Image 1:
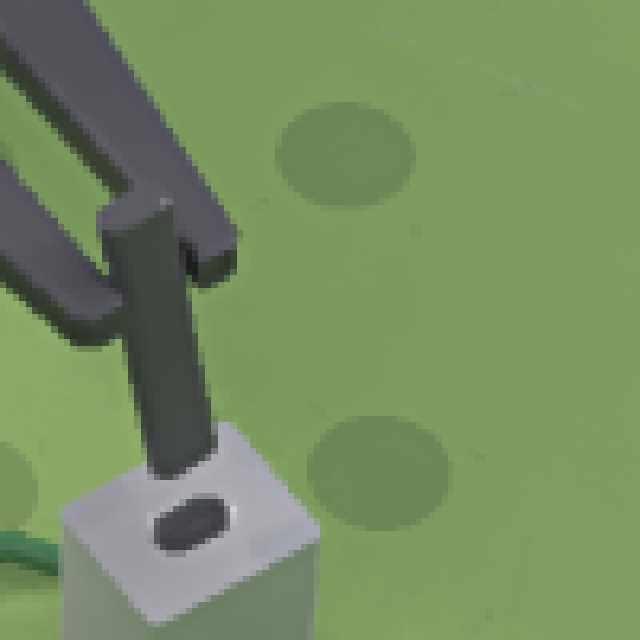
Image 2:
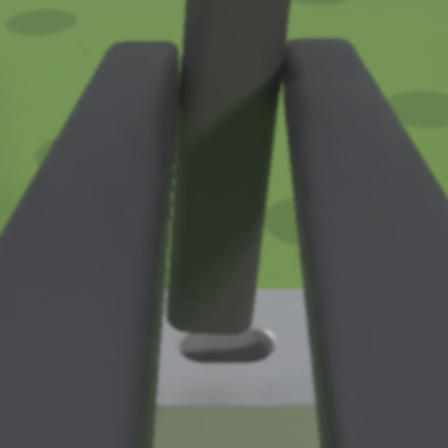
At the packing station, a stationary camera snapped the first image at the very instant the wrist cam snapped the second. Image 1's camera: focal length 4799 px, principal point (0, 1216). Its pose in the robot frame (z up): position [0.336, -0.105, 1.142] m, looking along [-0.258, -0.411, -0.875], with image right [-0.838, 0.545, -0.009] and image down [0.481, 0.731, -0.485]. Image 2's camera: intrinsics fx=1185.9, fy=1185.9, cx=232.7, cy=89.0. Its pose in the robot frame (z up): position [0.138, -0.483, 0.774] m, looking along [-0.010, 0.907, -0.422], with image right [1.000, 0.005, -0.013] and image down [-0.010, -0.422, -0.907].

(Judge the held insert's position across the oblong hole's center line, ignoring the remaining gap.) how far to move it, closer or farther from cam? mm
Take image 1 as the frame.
closer, 4 mm
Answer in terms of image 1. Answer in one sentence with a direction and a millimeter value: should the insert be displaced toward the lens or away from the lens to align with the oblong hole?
It should be displaced 4 mm toward the lens.
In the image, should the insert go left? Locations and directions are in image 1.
No
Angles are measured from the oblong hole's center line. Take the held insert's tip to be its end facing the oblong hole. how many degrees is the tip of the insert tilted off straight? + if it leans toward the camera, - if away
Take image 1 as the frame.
+4°
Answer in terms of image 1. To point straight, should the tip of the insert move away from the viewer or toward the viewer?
away
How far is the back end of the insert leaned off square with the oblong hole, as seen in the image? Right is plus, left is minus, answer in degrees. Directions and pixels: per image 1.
-9°
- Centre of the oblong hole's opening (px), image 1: (191, 522)
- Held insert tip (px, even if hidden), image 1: (183, 457)
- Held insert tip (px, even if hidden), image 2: (209, 320)
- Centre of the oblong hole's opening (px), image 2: (226, 343)
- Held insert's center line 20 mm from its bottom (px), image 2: (223, 164)
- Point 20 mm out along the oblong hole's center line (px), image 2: (223, 180)
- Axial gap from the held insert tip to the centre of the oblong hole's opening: 6 mm
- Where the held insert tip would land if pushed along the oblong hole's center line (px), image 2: (210, 368)
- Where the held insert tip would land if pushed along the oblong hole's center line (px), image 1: (182, 490)
